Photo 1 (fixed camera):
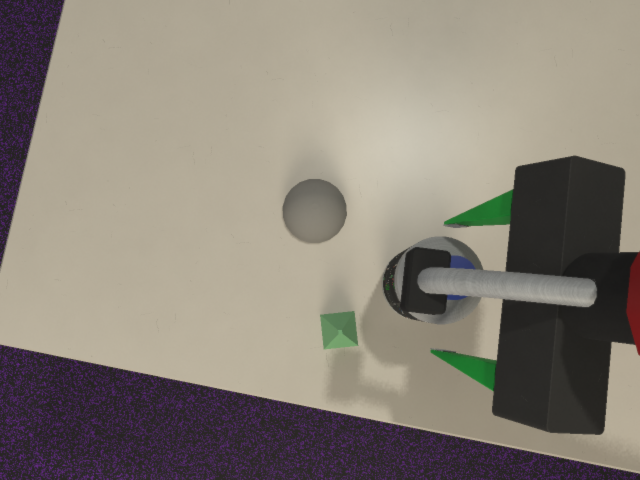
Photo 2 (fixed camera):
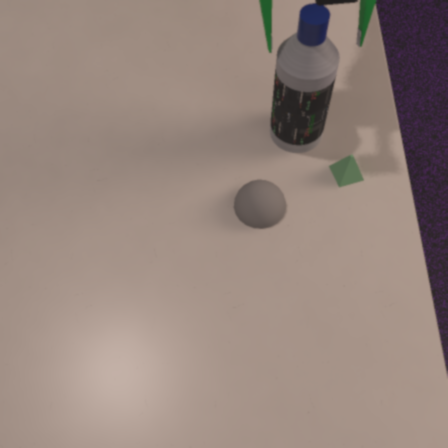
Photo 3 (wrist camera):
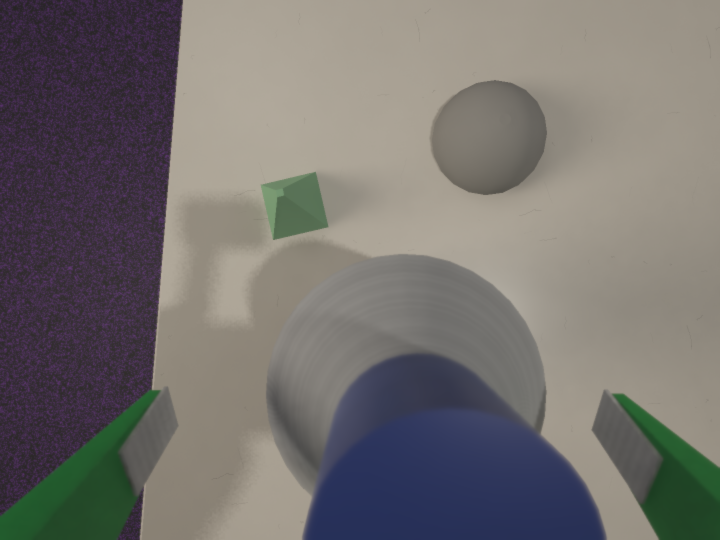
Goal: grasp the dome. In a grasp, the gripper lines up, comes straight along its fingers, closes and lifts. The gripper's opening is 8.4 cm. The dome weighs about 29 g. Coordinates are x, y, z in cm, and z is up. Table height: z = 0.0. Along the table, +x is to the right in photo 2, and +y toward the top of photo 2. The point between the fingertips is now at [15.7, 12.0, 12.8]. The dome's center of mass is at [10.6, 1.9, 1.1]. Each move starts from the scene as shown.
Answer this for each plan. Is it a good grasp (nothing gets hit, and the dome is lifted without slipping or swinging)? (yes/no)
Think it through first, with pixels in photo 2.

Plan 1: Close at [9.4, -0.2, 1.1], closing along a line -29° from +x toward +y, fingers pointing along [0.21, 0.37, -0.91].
Open fingertips: [214, 201] and [285, 235]
Their height above the table: 1.1 cm
Way in: clear.
The fingers overlap it by 0.6 cm from their tips.
They meet a corner or a slope.
That's too steep for friction to hold.
Answer: no

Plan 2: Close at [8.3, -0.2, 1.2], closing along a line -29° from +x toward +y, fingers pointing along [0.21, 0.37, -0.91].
Open fingertips: [203, 201] and [274, 234]
Their height above the table: 1.2 cm
Way in: clear.
Between the pads: nothing. They close 0.1 cm short of it.
Answer: no
